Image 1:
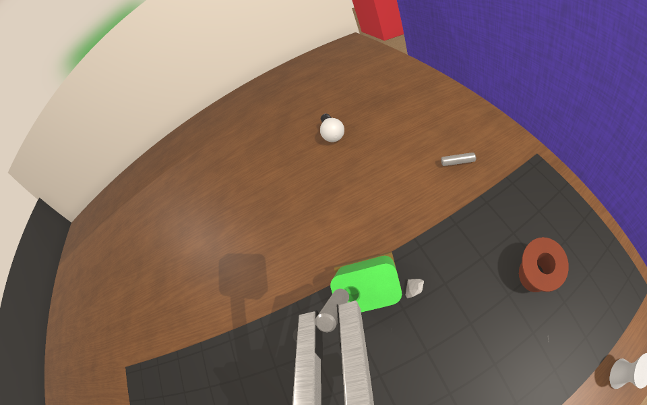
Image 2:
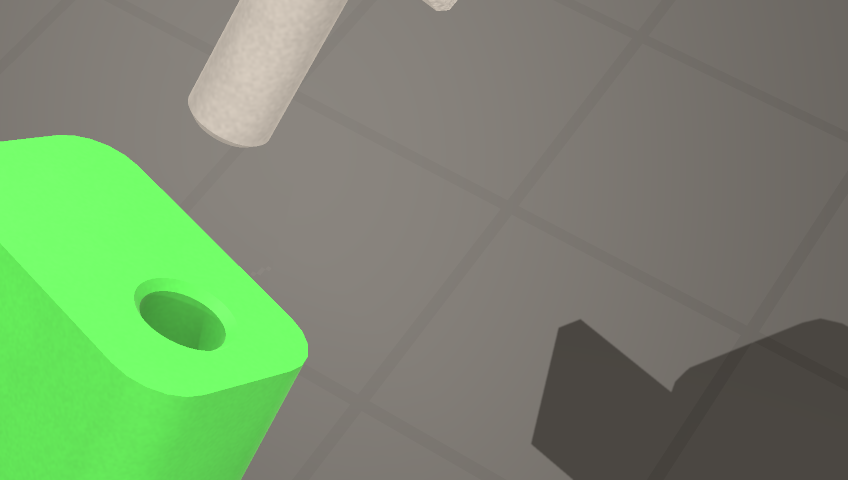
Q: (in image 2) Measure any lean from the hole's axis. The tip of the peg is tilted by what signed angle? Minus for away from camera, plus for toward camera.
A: -2°
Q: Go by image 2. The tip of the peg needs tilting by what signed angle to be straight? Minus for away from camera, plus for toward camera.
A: +2°
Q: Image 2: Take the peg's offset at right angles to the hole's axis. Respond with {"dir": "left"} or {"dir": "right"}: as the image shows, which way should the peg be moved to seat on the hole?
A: {"dir": "right"}
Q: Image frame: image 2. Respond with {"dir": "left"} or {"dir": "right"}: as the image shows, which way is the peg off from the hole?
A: {"dir": "left"}
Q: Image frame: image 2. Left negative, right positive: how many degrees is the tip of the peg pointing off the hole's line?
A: -3°
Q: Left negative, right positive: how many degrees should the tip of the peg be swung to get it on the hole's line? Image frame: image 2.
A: 3°
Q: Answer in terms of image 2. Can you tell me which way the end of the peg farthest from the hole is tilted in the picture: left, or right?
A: Right
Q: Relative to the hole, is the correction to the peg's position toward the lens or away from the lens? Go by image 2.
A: Away from the lens
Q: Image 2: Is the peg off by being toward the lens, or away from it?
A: Toward the lens, 9.7 mm.
